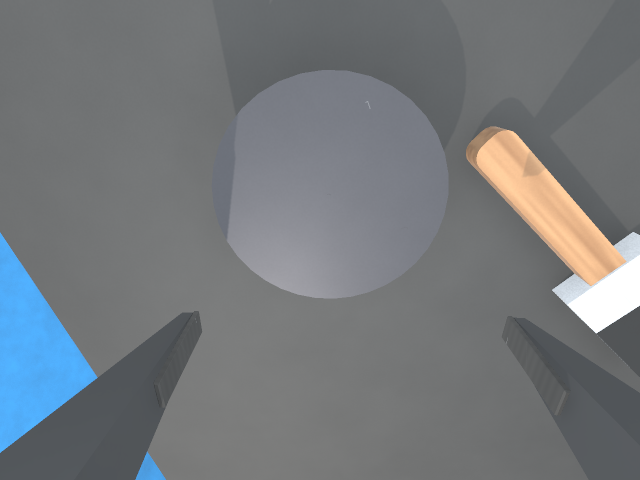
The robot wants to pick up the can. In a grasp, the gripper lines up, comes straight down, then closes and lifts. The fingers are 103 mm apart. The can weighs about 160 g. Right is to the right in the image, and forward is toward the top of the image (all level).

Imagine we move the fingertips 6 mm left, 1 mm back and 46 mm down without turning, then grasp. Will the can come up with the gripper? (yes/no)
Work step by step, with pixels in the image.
Open fingertips: [220, 260] and [444, 263]
Their height above the table: 14 mm
Way in: clear.
The fingers overlap it by 21 mm from their tips.
They meet a corner or a slope.
That's too steep for friction to hold.
Answer: no

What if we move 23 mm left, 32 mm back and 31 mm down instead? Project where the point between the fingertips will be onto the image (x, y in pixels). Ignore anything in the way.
[294, 336]

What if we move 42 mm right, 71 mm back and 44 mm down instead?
[419, 378]
